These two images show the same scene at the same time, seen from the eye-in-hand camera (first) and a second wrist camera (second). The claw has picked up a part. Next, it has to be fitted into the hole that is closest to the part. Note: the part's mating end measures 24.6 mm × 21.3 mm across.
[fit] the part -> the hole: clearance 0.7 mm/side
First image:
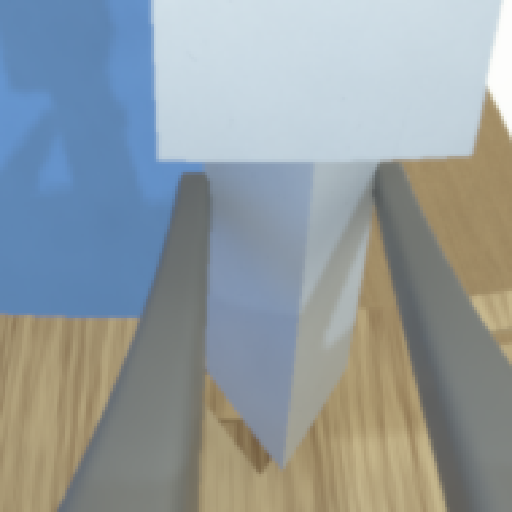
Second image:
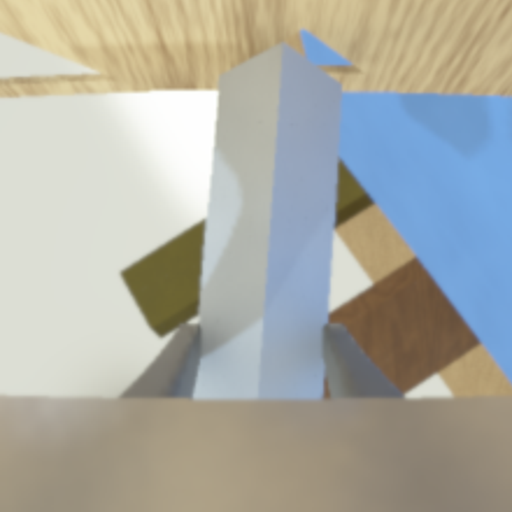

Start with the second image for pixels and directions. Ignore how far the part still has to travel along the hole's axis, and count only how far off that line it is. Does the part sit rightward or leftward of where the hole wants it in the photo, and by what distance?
Leftward, 3.6 mm

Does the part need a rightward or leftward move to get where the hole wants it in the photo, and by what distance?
Rightward, 3.6 mm

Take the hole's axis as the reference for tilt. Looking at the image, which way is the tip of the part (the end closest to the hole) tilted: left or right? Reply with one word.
right

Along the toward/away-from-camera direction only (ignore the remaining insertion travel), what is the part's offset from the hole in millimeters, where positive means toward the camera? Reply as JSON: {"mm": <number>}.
{"mm": 1.9}
